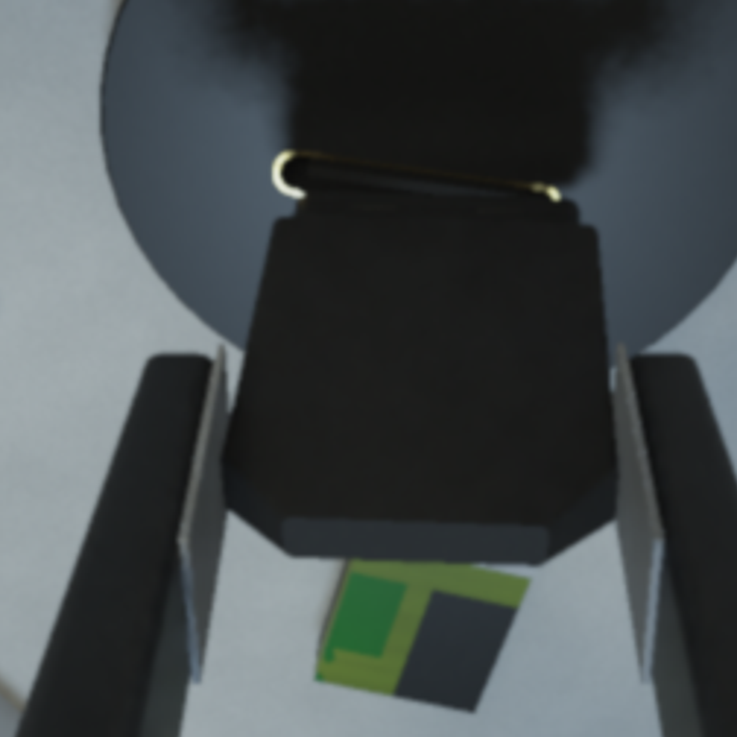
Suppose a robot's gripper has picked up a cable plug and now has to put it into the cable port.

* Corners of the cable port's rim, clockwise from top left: (282,151), (559,191), (550,228), (277,189)
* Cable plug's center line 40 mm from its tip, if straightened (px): (431,459)

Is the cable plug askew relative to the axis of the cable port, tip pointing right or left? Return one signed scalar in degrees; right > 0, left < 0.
1
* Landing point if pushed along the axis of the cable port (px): (438,190)
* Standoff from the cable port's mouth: 4.0 mm

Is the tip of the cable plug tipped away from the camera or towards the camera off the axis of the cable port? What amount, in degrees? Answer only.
Towards, 2°

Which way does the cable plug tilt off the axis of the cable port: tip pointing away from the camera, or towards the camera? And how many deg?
Towards, 2°
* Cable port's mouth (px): (418,190)
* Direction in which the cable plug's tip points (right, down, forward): [0.05, -0.52, 0.85]
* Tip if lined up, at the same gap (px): (417,209)

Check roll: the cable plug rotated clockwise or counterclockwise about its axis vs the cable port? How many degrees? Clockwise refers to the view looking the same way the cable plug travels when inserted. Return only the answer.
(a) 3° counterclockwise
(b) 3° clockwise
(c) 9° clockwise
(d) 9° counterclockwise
d

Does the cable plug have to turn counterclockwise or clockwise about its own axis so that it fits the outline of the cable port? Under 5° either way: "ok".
Clockwise

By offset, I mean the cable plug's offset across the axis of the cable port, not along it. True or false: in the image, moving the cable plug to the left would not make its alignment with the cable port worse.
True

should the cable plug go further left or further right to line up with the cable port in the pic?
further left
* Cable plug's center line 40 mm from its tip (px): (419,473)
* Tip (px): (437,210)
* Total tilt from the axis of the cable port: 3°
